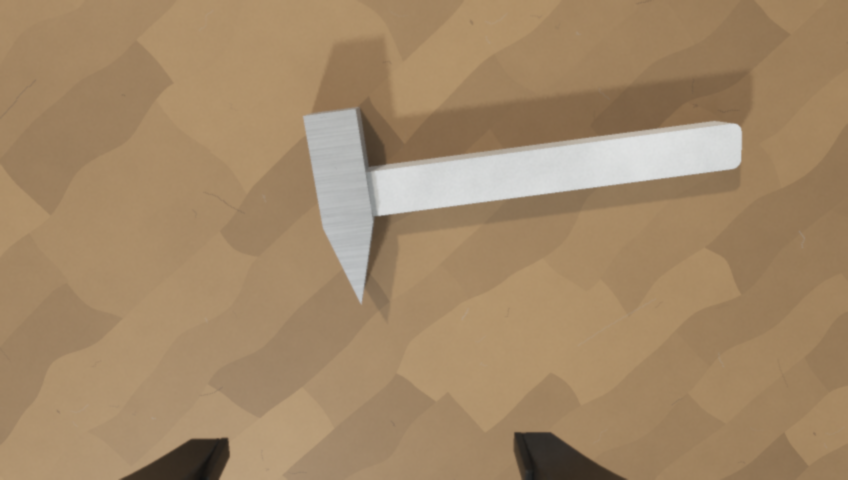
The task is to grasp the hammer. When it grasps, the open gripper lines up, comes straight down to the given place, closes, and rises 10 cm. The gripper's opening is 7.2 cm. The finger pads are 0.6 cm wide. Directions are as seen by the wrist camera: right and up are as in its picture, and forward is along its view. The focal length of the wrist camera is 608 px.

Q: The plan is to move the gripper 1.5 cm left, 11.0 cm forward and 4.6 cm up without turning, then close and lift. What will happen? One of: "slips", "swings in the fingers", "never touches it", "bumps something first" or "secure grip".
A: secure grip

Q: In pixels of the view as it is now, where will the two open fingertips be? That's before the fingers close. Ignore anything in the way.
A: [277, 255] and [443, 253]

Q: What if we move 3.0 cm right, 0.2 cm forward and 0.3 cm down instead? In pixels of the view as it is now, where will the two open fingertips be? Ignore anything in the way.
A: [349, 455] and [628, 450]

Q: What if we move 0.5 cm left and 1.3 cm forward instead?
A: [225, 430] and [486, 425]

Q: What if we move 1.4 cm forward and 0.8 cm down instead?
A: [244, 457] and [505, 452]

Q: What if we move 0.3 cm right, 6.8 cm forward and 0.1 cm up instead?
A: [298, 380] and [494, 377]

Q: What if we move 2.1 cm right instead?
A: [314, 446] and [596, 440]

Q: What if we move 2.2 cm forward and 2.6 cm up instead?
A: [253, 330] and [502, 326]

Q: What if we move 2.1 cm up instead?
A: [229, 361] and [513, 357]
